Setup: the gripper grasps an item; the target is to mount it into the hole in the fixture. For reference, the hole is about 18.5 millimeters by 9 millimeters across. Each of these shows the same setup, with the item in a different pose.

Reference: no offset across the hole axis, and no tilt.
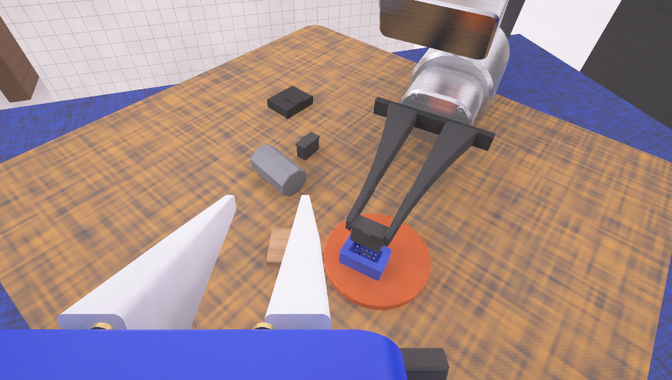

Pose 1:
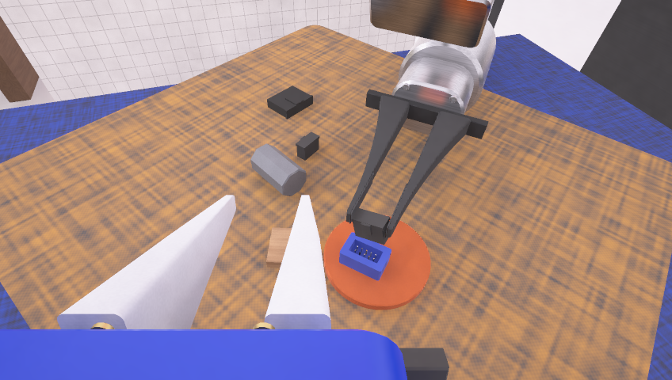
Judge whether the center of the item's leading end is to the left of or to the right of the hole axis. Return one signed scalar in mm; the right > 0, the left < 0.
2.5
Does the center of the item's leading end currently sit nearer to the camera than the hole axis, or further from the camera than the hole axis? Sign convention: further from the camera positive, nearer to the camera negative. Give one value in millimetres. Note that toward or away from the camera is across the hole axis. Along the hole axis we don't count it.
1.3

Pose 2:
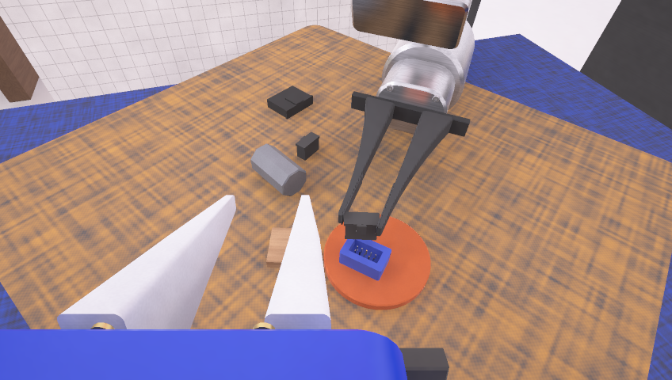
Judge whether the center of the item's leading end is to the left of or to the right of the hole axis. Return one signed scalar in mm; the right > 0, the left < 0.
-4.6
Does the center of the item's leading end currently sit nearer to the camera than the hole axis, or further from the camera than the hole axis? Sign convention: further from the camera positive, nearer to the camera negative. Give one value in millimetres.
3.9

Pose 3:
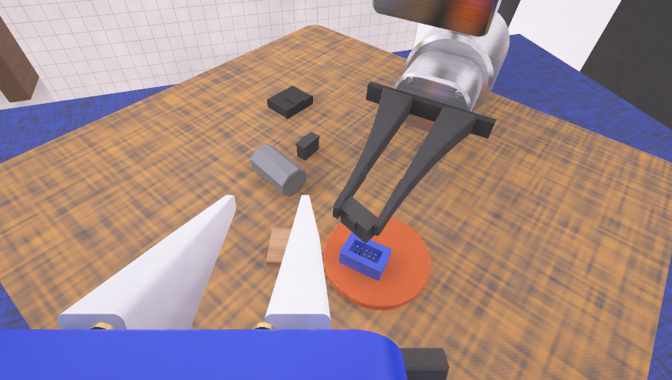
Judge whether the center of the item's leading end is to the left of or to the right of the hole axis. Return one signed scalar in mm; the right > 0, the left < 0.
-5.9
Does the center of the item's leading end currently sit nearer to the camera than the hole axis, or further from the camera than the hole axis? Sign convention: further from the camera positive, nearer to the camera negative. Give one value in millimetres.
-6.6

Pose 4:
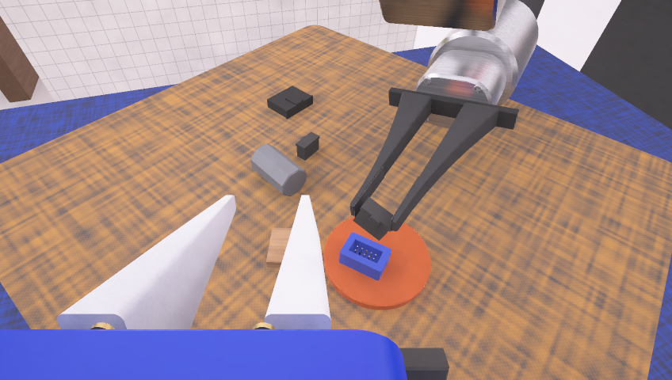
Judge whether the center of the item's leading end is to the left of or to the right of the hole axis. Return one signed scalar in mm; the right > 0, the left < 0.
-0.5
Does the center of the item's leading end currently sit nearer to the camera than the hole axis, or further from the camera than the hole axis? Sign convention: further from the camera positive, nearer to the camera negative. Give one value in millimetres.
1.8

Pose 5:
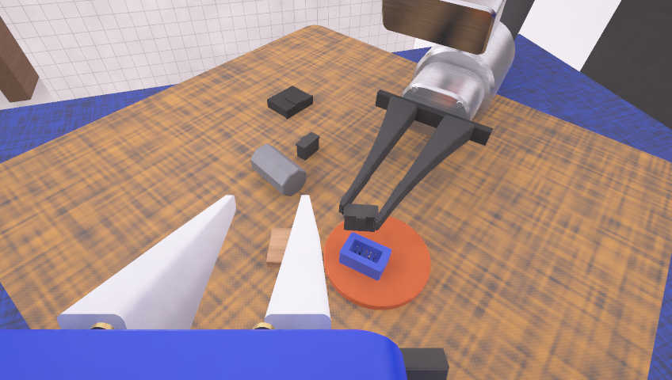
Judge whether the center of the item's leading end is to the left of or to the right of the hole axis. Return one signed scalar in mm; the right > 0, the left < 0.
-6.1
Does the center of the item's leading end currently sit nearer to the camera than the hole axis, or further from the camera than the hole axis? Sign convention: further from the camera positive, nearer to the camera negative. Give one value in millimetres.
10.2

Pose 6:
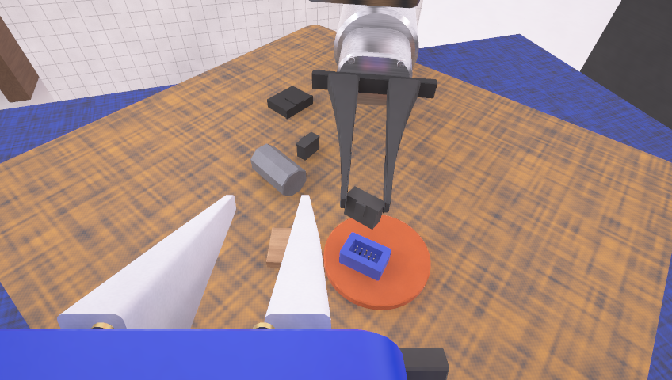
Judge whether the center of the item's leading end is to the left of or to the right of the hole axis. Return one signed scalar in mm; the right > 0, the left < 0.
-5.2
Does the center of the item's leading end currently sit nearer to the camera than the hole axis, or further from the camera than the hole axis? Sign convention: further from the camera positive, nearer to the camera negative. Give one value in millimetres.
2.2

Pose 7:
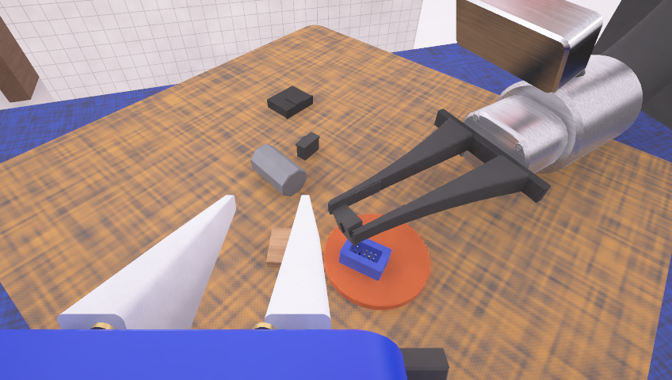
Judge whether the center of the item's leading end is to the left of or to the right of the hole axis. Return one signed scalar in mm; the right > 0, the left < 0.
-8.7
